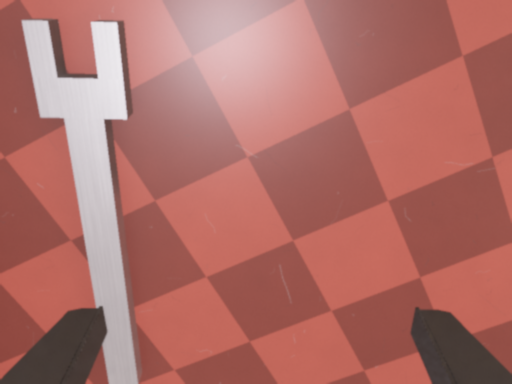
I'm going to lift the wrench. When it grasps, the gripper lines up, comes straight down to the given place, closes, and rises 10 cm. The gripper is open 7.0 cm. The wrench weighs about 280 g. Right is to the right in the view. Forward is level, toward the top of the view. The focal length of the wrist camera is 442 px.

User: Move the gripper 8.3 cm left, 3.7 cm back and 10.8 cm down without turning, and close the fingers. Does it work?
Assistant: Yes.

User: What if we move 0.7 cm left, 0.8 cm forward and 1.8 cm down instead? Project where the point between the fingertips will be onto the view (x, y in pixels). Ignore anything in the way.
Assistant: (230, 245)

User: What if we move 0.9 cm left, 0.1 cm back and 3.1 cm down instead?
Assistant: (227, 249)

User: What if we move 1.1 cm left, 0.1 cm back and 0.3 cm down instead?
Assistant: (211, 314)
